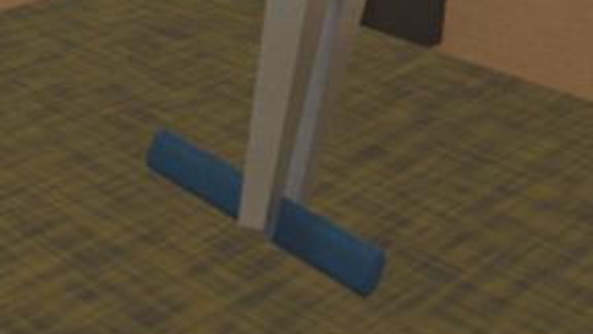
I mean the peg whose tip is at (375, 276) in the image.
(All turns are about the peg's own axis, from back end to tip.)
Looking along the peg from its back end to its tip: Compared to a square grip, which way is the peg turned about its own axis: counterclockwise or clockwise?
clockwise
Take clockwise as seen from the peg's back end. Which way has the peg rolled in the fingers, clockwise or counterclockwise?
clockwise
